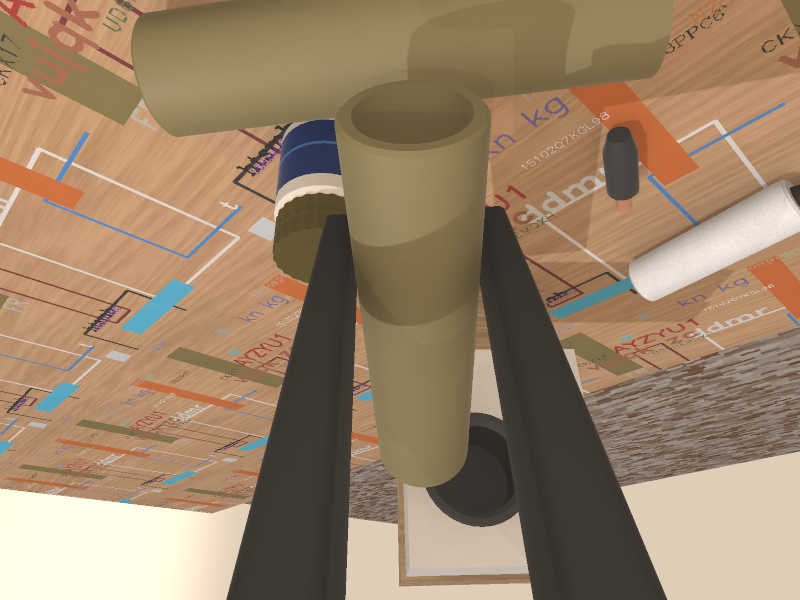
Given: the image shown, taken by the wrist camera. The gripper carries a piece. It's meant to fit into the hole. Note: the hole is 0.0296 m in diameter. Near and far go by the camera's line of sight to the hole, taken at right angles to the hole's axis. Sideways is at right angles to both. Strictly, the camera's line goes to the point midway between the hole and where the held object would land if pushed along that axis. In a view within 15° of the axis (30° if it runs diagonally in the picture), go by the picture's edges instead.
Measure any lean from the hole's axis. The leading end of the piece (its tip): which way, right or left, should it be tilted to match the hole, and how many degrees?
Left, 10°
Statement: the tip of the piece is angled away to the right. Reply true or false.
true
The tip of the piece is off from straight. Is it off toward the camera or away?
toward
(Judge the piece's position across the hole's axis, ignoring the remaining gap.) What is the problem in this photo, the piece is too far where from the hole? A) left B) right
A
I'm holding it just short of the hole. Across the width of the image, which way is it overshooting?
To the left.
